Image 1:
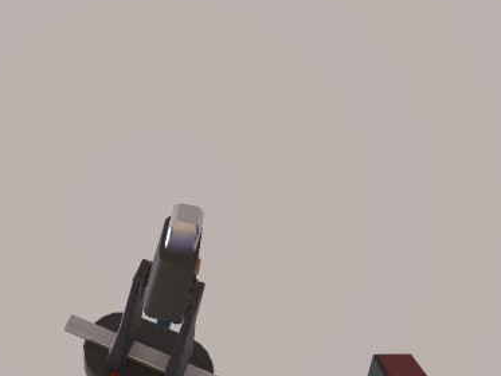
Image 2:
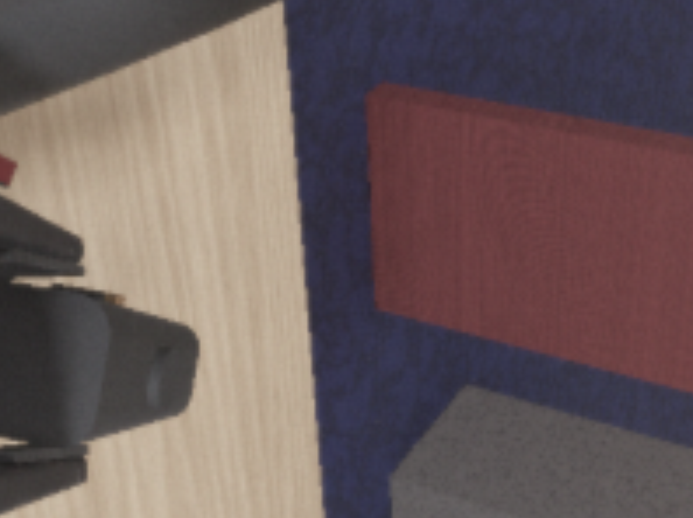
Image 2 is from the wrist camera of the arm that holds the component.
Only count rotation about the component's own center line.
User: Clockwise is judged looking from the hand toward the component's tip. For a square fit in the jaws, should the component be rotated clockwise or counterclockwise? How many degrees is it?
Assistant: 12.0° counterclockwise

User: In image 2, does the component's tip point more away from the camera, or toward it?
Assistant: Away

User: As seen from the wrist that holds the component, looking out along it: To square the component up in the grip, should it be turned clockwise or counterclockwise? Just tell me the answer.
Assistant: Counterclockwise

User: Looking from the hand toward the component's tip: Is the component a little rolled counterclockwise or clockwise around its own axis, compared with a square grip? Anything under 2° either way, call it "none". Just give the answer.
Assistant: Clockwise
